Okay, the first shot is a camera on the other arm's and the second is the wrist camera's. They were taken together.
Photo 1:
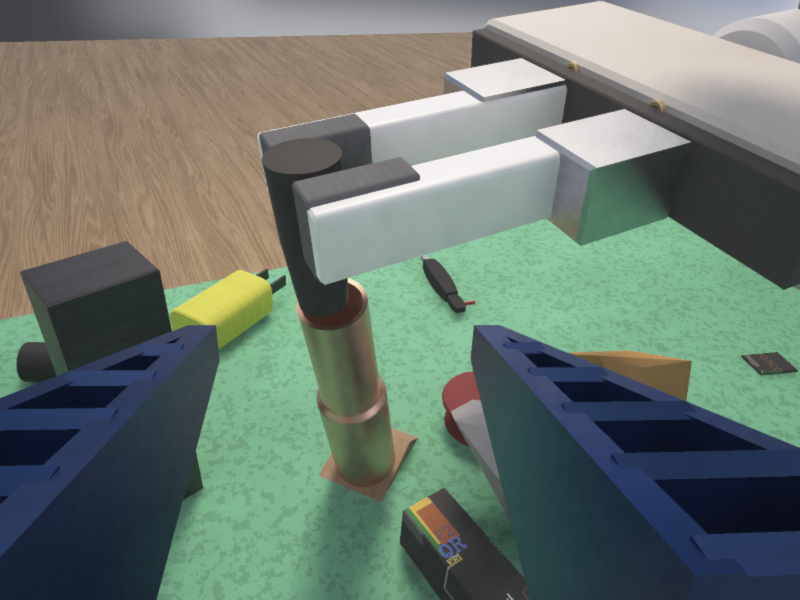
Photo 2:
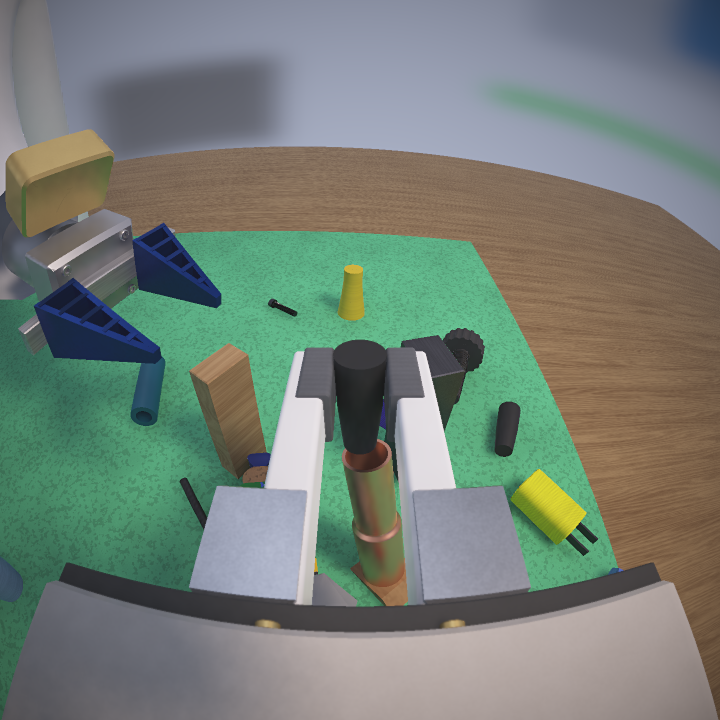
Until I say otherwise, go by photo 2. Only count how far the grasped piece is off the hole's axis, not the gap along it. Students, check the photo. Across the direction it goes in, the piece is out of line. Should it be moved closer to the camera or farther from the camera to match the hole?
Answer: Closer

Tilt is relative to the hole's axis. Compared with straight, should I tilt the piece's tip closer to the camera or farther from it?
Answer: Closer to the camera.

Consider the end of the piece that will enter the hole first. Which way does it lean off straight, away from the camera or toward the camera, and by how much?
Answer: Away from the camera, 5°

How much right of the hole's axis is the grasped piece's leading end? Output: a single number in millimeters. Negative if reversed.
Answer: -1.9

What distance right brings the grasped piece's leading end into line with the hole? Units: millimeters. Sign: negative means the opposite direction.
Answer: 1.9

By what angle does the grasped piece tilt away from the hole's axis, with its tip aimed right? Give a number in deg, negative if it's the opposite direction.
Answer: -6

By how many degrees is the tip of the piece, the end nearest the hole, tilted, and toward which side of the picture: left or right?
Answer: 6° to the left
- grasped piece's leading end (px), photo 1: (323, 300)
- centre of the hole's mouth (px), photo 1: (332, 302)
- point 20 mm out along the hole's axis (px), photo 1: (321, 251)
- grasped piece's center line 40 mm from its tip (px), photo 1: (304, 168)
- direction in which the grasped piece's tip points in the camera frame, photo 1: [0.03, 0.77, 0.64]
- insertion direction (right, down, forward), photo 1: [0.05, 0.67, 0.74]
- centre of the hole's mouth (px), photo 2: (366, 454)
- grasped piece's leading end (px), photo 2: (359, 442)
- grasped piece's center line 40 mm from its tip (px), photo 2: (359, 361)
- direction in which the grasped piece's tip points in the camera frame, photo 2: [0.00, 0.82, 0.57]
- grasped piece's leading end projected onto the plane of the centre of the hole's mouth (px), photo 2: (361, 450)
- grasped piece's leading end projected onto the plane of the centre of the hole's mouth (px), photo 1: (325, 311)

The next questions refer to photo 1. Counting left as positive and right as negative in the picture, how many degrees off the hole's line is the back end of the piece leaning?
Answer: -3°

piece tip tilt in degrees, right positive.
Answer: -3

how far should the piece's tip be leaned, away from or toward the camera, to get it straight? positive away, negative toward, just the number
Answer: +7°

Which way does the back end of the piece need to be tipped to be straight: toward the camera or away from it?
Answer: The back end needs to be tipped toward the camera.
